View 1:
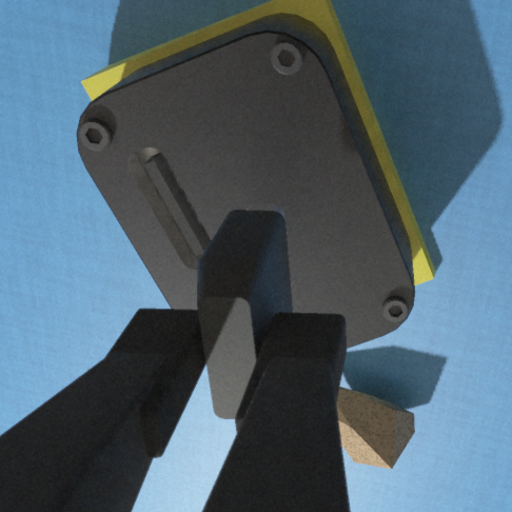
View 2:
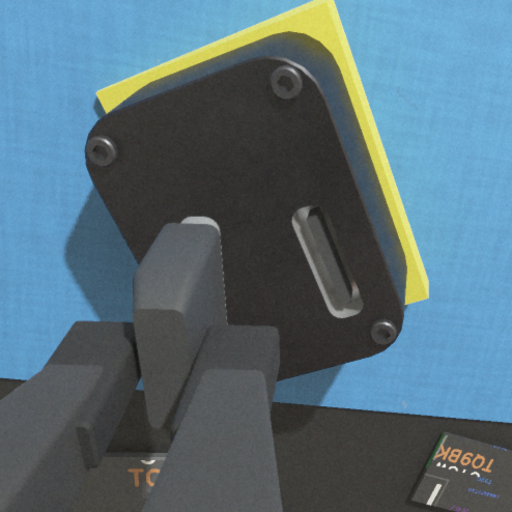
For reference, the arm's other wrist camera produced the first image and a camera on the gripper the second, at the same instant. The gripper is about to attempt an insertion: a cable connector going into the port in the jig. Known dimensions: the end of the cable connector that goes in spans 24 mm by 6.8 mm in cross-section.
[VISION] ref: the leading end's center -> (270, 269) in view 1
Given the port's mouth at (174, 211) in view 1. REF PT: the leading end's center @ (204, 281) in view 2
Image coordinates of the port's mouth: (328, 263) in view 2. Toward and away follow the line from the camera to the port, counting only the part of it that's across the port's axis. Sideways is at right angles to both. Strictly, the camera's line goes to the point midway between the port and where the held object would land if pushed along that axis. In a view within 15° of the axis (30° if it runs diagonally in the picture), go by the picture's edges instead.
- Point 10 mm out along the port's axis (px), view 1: (161, 230)
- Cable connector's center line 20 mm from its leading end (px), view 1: (246, 325)
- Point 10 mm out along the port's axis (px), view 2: (322, 286)
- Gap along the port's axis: 18.2 mm
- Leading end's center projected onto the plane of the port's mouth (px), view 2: (227, 240)
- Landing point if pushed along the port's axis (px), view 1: (281, 231)

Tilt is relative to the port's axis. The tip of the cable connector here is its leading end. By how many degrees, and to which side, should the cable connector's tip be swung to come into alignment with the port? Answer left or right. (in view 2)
3.0 degrees, right

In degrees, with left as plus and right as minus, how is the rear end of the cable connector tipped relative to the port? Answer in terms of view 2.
-3.0°

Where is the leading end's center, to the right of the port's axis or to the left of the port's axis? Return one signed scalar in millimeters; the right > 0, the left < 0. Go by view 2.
-19.8

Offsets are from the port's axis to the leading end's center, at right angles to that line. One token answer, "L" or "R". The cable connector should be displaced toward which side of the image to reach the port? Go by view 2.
R

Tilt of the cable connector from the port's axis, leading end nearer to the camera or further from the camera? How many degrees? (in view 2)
2.7 deg further

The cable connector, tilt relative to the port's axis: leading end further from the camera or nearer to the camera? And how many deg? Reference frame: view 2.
2.7 deg further

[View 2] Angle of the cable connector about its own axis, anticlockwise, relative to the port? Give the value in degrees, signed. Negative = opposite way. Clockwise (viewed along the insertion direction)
-21.2
